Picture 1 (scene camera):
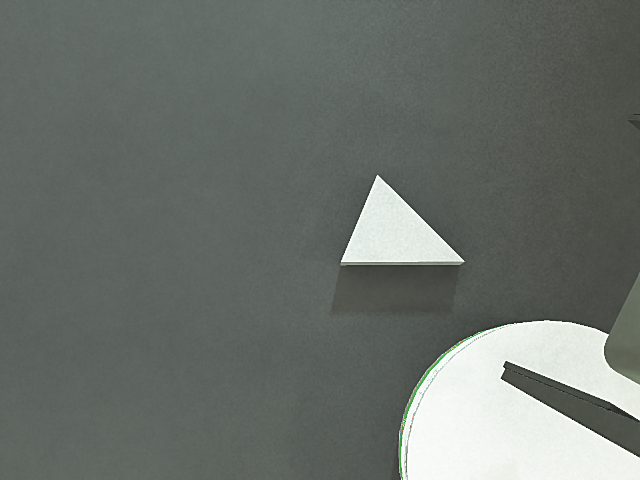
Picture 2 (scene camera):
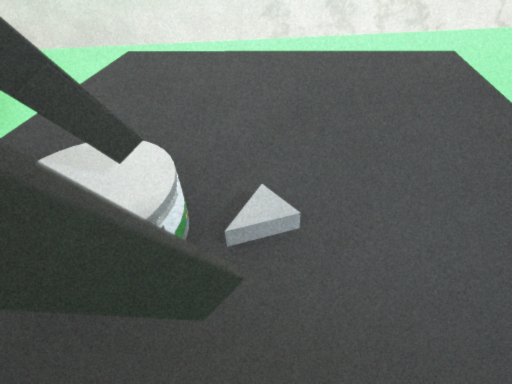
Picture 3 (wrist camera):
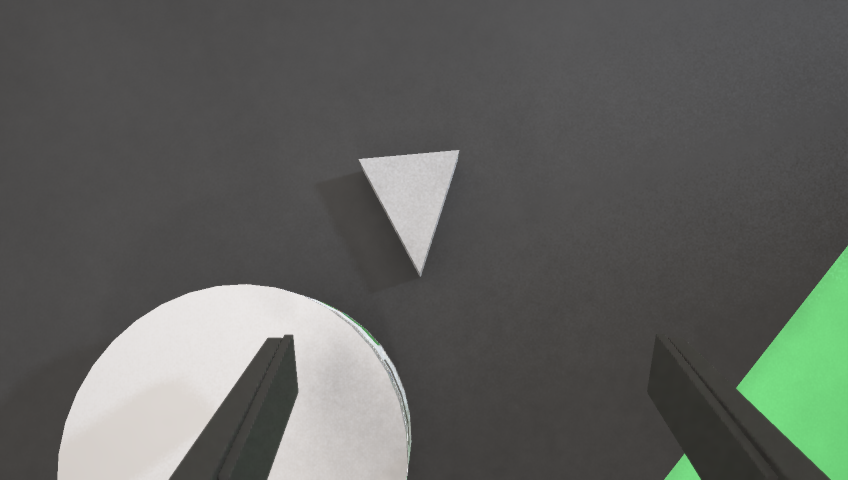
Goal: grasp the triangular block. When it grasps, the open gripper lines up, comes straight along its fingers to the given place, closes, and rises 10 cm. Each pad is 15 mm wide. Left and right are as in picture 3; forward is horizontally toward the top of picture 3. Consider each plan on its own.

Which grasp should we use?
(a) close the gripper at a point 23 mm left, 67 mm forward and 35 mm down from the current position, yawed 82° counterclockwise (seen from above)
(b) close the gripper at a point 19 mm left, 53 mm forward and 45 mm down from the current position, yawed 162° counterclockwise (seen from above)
(b)

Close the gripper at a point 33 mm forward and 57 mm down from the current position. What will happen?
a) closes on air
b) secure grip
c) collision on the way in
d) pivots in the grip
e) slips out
c

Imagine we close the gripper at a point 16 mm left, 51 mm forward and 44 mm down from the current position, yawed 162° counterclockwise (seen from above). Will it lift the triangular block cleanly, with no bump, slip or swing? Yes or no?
Yes

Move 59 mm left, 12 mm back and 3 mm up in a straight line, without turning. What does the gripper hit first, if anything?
Nothing

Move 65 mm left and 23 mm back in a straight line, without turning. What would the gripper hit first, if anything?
Nothing

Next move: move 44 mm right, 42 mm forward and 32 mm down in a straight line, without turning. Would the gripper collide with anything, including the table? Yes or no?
No
